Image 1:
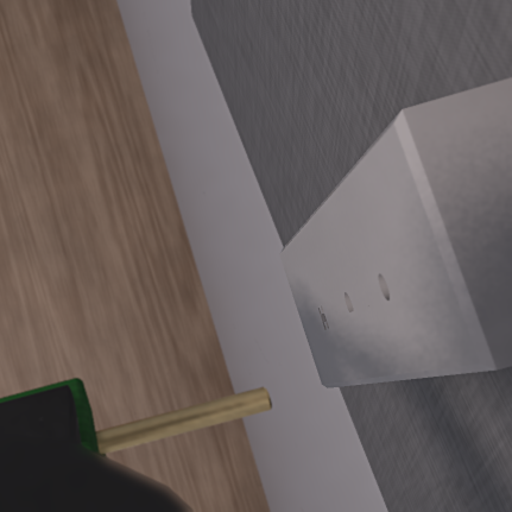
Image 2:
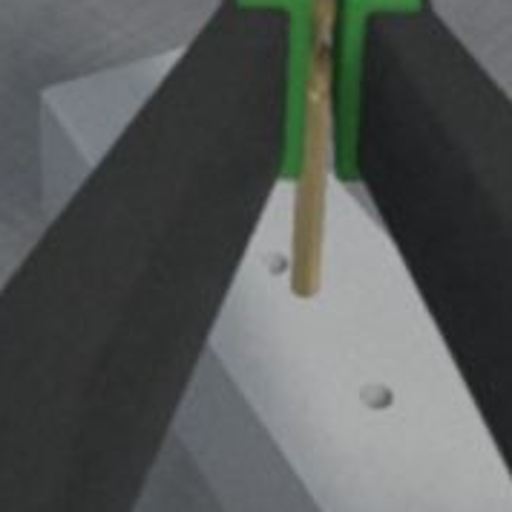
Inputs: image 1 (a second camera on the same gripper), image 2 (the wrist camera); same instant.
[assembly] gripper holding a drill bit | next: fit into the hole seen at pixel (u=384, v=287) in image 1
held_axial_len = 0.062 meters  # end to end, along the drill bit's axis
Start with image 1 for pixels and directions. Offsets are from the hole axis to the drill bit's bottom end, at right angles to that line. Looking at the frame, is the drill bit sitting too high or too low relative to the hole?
Too low
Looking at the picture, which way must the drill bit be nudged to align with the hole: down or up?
Up
